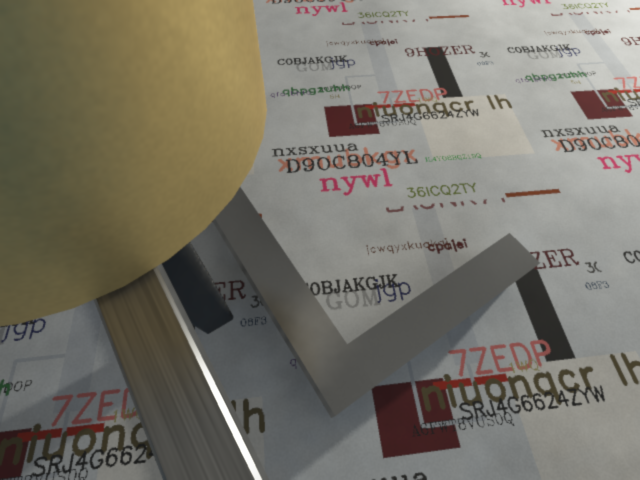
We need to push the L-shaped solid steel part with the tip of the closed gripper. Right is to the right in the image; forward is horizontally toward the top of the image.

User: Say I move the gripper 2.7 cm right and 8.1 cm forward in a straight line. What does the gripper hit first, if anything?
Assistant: The L-shaped solid steel part
